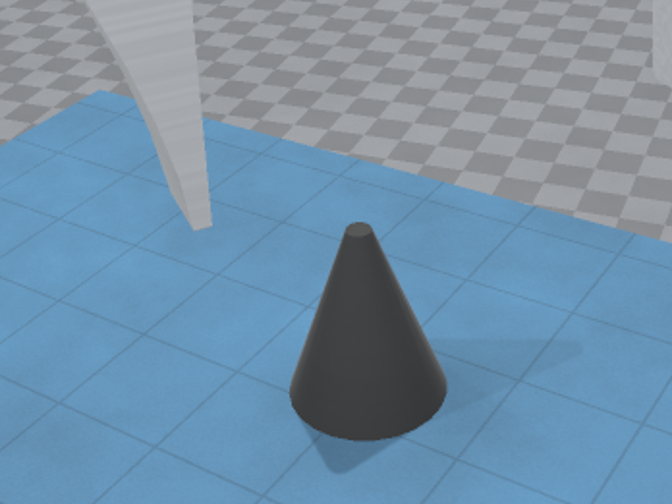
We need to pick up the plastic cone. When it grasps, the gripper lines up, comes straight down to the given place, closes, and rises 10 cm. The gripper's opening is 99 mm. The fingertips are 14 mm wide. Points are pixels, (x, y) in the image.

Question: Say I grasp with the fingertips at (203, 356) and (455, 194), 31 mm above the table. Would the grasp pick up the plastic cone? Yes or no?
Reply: No
